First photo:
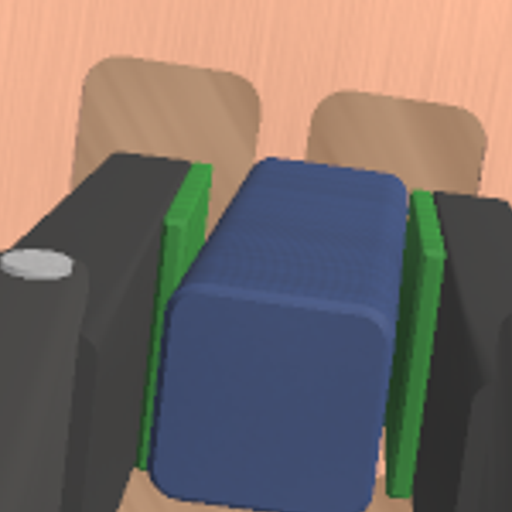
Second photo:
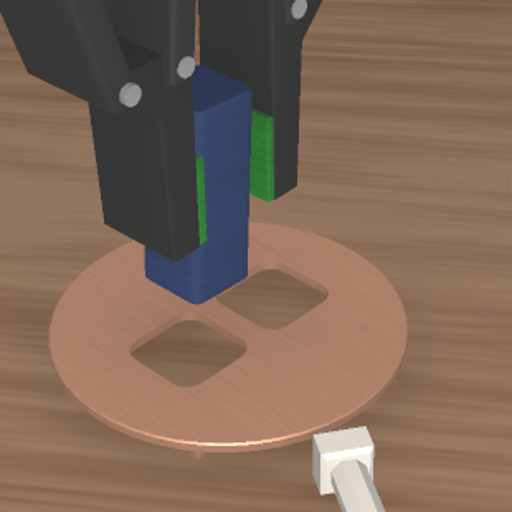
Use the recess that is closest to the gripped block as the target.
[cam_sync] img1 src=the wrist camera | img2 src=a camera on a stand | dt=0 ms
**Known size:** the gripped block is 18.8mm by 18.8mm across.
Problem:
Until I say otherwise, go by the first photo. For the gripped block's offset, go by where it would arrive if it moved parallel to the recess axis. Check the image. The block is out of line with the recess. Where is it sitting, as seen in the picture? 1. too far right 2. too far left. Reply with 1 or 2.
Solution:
2

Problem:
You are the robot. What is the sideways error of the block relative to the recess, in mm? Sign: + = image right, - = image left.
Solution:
-8.5 mm

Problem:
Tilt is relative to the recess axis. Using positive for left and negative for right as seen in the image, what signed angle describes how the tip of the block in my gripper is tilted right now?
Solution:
-4°

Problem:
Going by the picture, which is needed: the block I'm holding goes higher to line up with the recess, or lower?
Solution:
higher

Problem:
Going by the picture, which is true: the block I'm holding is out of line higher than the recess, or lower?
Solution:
lower

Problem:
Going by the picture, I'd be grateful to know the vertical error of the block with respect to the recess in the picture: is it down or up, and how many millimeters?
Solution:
Down, 3.3 mm
